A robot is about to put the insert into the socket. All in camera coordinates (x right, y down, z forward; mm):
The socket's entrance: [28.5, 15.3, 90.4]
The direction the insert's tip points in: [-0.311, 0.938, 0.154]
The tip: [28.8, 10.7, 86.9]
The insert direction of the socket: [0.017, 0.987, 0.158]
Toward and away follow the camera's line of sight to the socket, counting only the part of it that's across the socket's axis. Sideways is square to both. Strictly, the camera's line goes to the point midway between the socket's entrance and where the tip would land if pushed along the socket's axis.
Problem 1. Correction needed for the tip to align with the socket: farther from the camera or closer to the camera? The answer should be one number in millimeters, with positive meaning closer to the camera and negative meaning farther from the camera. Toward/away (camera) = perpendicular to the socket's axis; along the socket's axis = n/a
-2.5
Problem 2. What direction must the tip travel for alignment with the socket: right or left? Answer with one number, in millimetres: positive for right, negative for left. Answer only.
-1.2
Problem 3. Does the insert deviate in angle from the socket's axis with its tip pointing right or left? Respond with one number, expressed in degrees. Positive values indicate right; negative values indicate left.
-18
